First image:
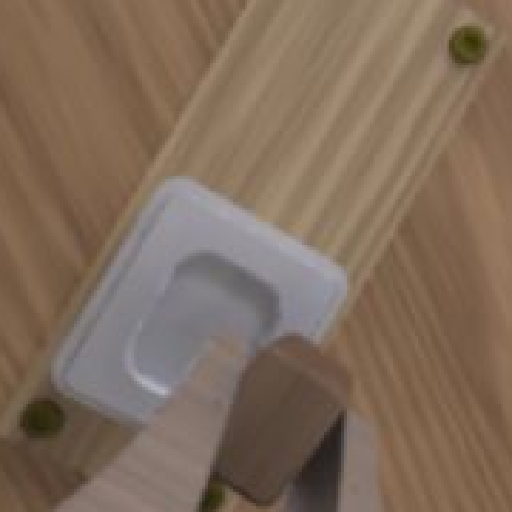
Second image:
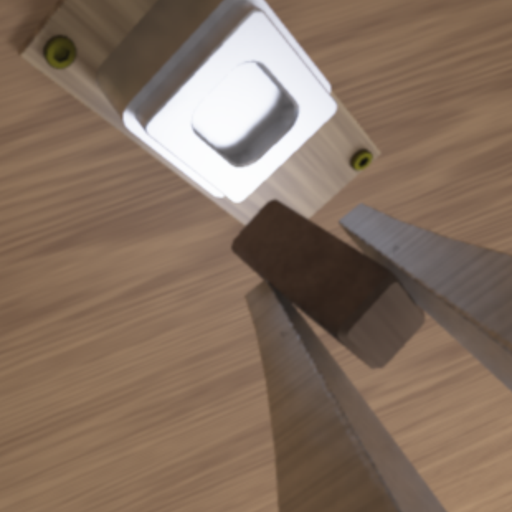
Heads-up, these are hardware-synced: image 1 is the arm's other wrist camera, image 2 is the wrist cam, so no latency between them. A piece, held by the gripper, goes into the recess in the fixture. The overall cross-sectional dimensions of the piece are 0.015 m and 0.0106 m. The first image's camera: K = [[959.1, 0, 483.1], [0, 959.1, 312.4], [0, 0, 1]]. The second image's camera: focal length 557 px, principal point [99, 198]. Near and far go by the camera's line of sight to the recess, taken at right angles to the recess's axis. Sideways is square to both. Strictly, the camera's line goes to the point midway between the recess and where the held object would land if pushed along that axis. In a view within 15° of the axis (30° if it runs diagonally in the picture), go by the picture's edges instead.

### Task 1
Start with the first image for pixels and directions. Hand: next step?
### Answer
Swing the piece's back end 11 degrees right and 5 degrees down in the image, pivoting on its tip. Turn it 5 degrees counterclockwise, as seen from its back end. Shift the piece 10.2 mm left and 5.6 mm up in the image. Then guide it straight in.
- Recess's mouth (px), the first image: [205, 332]
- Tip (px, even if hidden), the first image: [290, 398]
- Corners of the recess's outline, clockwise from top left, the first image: [190, 243], [289, 298], [219, 418], [117, 367]
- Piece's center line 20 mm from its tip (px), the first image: [270, 423]
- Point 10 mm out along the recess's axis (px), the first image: [205, 342]
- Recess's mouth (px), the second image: [247, 118]
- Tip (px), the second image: [269, 241]
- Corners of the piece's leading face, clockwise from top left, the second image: [269, 199], [304, 239], [269, 279], [230, 243]
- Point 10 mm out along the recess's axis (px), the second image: [276, 145]
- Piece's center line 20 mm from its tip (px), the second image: [369, 313]
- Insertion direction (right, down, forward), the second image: [-0.31, -0.58, 0.75]
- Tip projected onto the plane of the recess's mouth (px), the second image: [203, 163]
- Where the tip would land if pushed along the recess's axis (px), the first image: [277, 367]

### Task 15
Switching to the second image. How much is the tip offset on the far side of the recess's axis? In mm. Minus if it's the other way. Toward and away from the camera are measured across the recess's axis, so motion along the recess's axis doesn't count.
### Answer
1.1
